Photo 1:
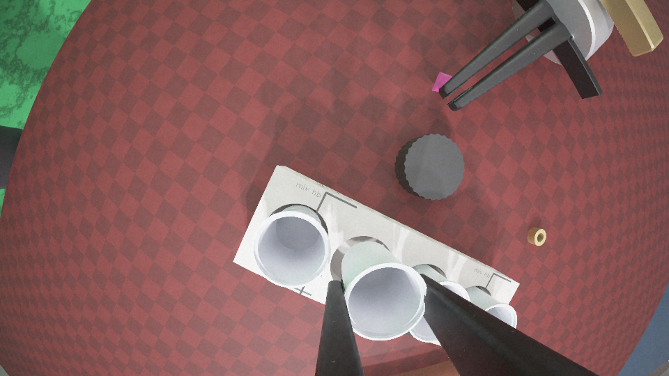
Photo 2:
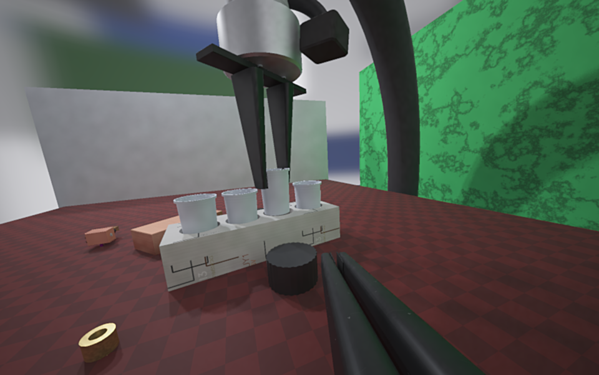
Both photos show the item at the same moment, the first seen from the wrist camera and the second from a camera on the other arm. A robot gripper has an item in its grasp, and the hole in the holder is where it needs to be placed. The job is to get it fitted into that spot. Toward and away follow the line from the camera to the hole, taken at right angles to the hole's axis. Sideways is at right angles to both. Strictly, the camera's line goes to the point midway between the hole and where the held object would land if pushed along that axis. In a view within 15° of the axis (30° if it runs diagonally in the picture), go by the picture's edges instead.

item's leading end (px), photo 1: (367, 266)
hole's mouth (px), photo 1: (362, 266)
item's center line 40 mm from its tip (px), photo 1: (382, 295)
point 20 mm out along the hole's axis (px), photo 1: (368, 279)
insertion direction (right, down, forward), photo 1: [-0.06, -0.06, 1.00]
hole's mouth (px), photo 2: (278, 211)
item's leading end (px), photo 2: (277, 211)
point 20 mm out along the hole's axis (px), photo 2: (277, 194)
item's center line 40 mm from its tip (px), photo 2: (274, 176)
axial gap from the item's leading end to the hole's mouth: 0.0004 m
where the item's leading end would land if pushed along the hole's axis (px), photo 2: (277, 212)
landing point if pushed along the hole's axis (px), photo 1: (367, 265)

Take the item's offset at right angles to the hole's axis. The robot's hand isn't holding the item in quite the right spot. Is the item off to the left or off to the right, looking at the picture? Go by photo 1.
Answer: It's off to the right.

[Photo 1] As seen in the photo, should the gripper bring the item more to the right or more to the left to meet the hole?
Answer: It should bring it more to the left.
